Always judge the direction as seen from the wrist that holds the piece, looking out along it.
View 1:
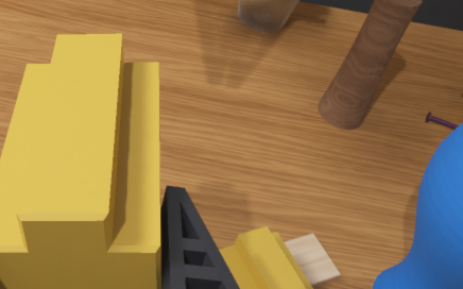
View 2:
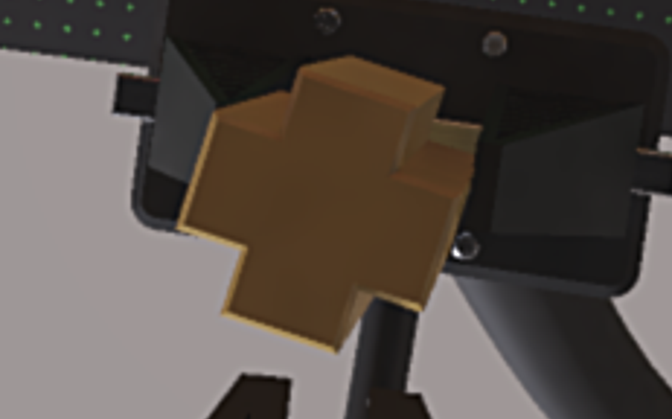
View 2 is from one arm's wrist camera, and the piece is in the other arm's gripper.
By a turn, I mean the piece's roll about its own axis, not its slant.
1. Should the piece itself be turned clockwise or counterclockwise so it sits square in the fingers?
clockwise
